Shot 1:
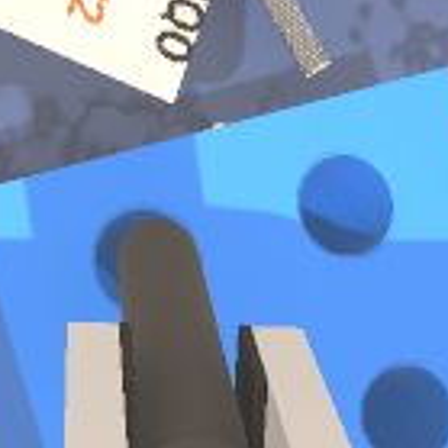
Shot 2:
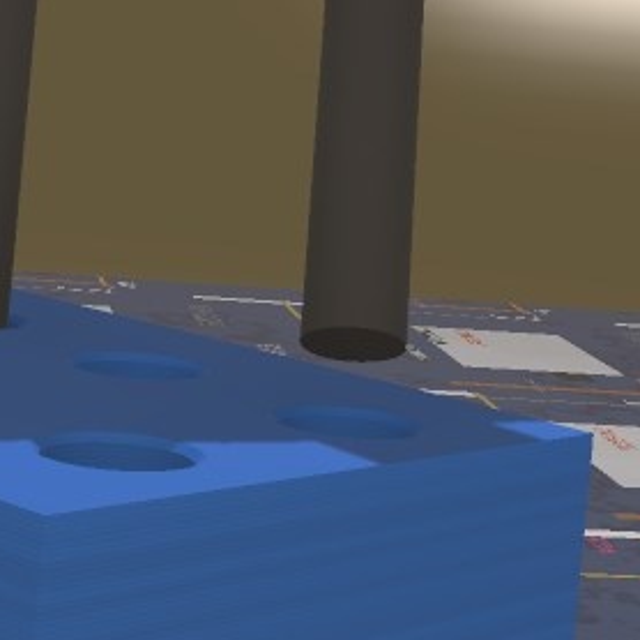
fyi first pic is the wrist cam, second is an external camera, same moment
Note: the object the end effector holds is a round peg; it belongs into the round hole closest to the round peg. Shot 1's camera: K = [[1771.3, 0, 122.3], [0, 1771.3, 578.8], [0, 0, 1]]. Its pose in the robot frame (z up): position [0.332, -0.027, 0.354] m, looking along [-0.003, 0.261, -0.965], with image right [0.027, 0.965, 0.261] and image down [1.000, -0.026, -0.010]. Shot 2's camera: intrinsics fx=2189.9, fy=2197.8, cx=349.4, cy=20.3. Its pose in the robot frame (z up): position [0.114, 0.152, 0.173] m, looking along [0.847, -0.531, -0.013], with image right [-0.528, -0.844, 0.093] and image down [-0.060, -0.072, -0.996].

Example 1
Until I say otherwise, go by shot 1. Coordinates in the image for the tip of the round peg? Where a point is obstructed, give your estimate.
(158, 259)
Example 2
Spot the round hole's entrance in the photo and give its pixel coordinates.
(147, 260)
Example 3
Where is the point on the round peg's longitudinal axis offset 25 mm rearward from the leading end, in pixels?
(167, 312)
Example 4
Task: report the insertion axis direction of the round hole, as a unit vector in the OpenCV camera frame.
[-0.26, 0.01, 0.97]
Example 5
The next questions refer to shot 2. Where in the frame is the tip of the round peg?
(353, 344)
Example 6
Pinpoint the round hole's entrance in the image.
(347, 421)
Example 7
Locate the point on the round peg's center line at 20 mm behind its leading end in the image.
(365, 154)
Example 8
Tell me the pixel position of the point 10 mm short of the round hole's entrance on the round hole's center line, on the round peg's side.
(356, 317)
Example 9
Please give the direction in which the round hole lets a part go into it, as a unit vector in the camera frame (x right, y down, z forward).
[-0.09, 1.00, 0.01]
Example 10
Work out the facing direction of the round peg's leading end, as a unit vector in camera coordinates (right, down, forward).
[-0.06, 0.89, -0.46]
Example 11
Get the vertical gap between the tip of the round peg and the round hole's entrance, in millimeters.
7.1
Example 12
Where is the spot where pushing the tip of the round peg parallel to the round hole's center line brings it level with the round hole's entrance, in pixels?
(346, 418)
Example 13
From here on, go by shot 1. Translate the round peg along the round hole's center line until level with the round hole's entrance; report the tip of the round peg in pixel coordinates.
(142, 269)
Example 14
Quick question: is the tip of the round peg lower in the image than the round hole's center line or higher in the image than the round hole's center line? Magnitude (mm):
1.3 mm lower
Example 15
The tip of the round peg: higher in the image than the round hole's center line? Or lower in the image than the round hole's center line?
lower
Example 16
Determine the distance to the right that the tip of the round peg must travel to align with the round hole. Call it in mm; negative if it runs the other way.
0.6
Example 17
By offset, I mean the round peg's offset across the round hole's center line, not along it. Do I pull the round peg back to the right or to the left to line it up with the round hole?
right
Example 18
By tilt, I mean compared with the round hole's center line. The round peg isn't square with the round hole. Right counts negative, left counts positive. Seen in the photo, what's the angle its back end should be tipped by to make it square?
-12.5°
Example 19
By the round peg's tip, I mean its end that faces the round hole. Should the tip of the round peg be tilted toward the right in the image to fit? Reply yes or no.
no
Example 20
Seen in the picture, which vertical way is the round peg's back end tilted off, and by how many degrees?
Down, 24.4°
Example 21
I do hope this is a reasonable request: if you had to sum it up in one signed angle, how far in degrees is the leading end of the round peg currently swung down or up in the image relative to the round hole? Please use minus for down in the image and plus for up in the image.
+24.4°
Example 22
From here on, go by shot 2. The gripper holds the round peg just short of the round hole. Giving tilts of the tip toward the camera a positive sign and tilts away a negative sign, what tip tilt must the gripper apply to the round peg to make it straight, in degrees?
-27.8°
